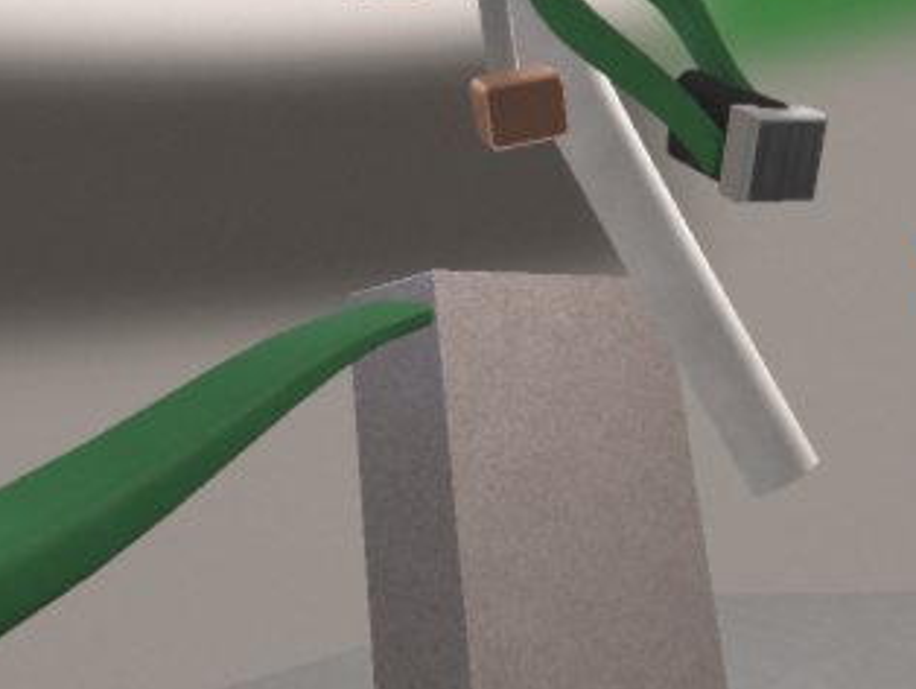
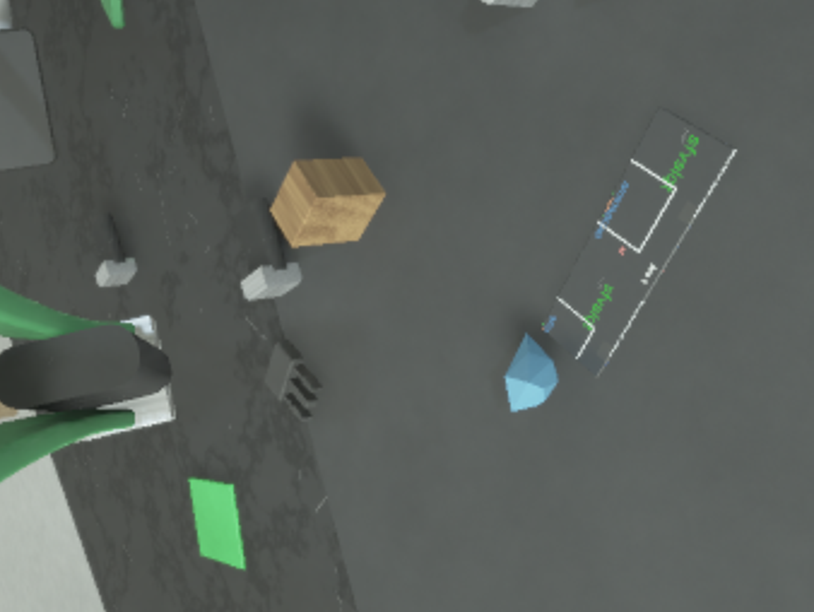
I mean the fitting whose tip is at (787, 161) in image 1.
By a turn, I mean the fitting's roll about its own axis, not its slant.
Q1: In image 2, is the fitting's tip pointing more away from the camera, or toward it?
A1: Away

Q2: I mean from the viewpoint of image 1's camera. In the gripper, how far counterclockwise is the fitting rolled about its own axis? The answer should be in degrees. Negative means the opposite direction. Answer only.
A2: -13

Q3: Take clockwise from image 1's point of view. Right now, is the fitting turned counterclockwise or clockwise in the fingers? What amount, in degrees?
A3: Clockwise, 13°

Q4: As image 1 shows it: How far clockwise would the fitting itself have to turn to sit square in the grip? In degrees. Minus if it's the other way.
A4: -13
